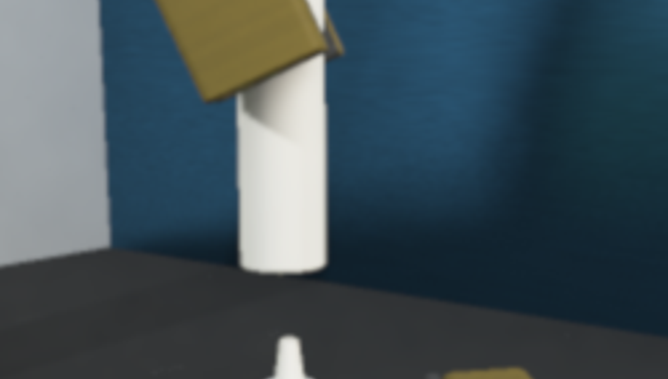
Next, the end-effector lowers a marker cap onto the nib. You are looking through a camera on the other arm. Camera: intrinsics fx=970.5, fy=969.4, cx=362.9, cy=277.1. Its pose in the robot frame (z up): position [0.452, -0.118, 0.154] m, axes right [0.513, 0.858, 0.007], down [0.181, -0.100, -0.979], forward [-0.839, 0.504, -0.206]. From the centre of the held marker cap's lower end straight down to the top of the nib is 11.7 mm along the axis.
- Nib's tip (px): [289, 340]
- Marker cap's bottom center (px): [283, 265]
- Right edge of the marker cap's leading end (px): [324, 264]
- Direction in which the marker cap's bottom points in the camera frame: [0.00, 0.98, 0.21]
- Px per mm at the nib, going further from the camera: 1.7
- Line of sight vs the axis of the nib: 74°
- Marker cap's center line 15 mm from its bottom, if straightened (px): [282, 167]
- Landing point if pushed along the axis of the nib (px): [283, 338]
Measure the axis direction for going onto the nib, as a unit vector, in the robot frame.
[0.00, 0.00, -1.00]
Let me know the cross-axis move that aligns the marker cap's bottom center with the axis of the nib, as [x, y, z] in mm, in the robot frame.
[1.4, 0.2, 0.0]
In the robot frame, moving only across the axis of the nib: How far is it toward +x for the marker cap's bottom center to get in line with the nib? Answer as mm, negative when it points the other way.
1.4
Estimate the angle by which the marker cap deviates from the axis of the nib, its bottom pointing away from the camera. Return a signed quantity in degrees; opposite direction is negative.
0
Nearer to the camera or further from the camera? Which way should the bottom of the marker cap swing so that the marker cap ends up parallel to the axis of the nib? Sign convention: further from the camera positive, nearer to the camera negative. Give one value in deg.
0
